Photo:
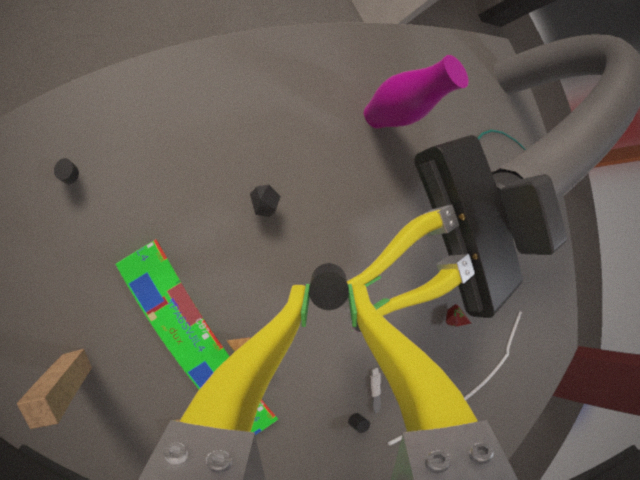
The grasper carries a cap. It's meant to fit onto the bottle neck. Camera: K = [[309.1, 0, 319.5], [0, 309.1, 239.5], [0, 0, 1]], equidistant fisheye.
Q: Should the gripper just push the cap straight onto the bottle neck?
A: No. Shift the cap 12.8 mm to the right and 27.9 mm away from the viewer. Then push it straight on.

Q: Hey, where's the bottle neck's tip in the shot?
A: (361,323)

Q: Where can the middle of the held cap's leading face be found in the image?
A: (328,280)

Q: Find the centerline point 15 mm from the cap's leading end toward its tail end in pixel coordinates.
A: (328,289)

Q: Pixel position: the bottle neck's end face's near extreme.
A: (359,313)

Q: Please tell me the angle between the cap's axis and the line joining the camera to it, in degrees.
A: 15 deg

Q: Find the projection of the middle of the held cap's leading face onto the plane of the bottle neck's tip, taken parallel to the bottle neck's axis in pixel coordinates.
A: (328,277)

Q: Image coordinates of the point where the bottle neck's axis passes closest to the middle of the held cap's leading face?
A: (362,327)

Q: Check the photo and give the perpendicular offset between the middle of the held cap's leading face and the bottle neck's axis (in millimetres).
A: 30.7 mm
